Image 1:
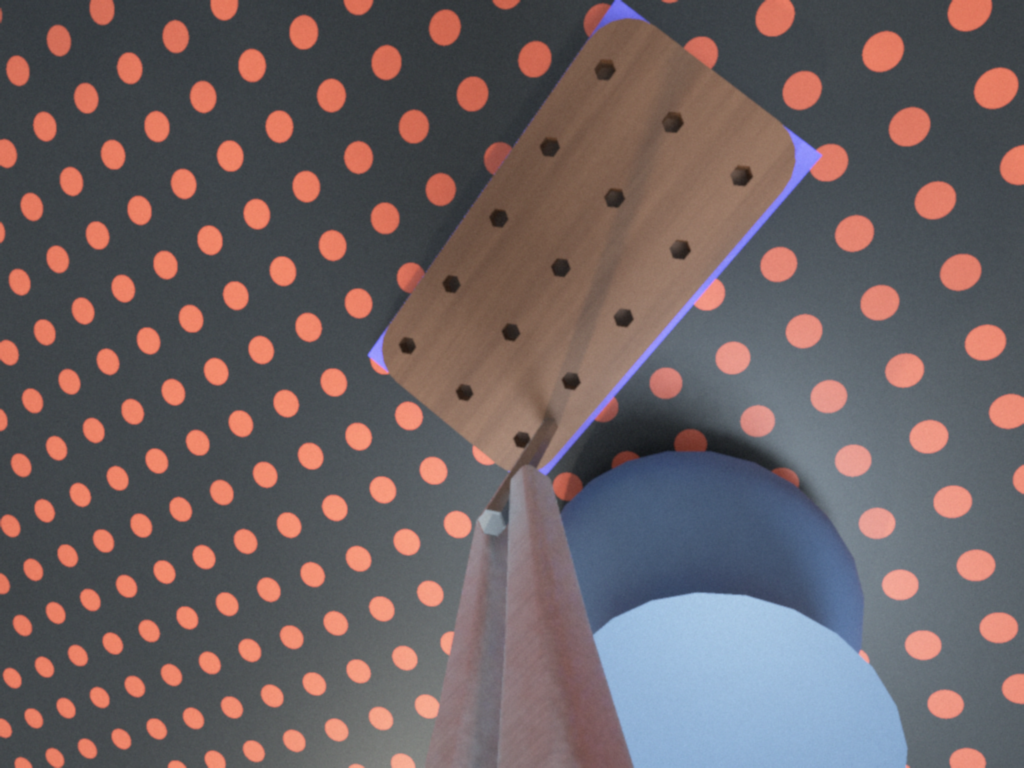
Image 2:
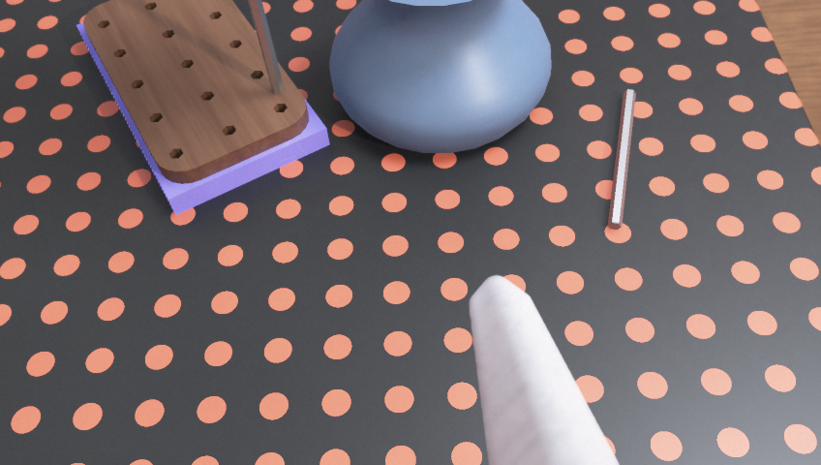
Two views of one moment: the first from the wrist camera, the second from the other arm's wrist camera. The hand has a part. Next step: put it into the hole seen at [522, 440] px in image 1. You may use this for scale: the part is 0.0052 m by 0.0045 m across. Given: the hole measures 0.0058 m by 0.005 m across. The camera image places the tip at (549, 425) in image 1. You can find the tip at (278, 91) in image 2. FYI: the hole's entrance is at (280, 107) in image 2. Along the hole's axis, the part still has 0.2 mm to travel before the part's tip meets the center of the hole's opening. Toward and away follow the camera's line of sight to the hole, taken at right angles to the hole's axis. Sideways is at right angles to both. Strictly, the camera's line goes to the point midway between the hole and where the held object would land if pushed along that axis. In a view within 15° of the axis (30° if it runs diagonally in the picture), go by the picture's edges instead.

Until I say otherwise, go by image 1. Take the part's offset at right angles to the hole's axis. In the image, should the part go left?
Yes
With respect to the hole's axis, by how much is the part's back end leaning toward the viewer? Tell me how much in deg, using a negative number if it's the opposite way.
0.0
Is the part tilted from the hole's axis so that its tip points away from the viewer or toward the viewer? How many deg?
0.0°
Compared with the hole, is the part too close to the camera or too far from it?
Too close
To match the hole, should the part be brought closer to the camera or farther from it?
Farther
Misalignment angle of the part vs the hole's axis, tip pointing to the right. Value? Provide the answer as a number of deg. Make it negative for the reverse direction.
0.5
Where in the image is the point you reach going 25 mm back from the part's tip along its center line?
(535, 448)
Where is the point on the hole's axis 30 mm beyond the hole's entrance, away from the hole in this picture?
(500, 472)
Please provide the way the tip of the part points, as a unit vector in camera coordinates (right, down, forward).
[0.20, -0.16, 0.96]
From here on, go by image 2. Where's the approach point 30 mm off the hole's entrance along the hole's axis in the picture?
(265, 50)
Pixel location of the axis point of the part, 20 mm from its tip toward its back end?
(268, 54)
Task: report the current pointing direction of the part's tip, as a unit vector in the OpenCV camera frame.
[0.06, 0.60, 0.80]
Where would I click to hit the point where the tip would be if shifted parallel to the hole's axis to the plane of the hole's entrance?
(278, 91)
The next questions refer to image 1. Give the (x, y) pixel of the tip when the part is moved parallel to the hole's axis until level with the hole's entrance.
(549, 425)
